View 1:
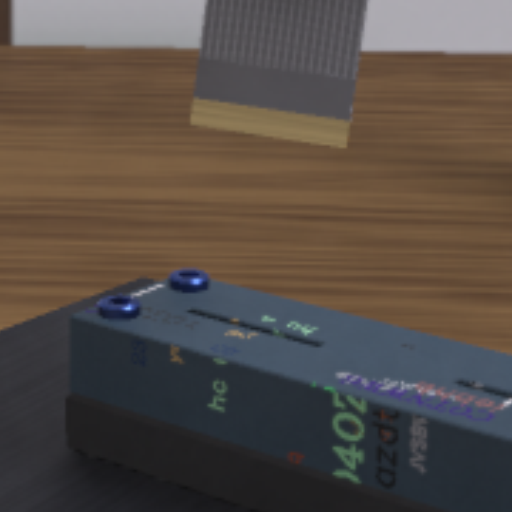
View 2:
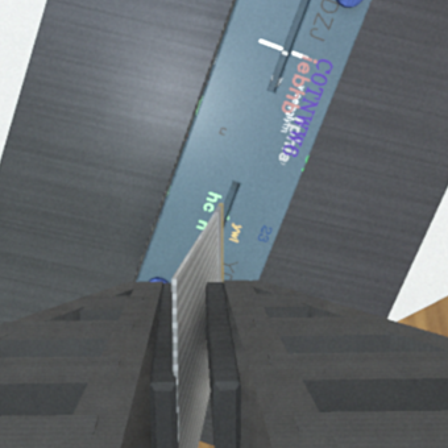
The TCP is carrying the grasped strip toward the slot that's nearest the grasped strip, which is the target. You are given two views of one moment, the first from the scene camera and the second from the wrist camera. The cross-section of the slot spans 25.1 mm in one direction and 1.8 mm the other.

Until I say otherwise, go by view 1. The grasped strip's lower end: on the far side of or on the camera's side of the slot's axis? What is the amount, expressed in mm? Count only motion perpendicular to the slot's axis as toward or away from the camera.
1 mm to the far side

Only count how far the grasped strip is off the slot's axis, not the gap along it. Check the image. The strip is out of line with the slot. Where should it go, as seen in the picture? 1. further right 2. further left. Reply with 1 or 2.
2

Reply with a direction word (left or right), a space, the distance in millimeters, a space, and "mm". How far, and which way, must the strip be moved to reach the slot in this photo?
left 2 mm

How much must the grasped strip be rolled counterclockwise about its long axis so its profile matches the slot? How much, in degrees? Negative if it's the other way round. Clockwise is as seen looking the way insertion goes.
-20.7

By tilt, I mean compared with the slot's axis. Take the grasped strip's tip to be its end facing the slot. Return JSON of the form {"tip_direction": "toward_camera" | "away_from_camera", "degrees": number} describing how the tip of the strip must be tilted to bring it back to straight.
{"tip_direction": "away_from_camera", "degrees": 8.3}

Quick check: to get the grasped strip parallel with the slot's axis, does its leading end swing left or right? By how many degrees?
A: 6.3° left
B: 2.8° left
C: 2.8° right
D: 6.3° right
D

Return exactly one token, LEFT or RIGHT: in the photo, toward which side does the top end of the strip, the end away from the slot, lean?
RIGHT
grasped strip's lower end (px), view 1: (267, 136)
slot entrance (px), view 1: (252, 326)
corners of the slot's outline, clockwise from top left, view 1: (183, 310), (190, 307), (324, 343), (317, 346)
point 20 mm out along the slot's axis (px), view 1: (255, 199)
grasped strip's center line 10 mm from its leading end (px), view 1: (276, 68)
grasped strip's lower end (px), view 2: (221, 267)
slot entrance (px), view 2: (218, 230)
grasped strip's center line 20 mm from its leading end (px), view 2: (209, 306)
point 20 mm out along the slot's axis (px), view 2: (226, 257)
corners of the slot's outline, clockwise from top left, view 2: (233, 181), (240, 183), (204, 277), (197, 275)
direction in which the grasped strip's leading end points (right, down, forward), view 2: [0.17, -0.11, 0.98]
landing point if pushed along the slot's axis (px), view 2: (212, 225)
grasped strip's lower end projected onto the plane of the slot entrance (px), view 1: (262, 324)

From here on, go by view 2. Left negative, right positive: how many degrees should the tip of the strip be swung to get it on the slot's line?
-8.5°

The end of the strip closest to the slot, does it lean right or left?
It leans right.
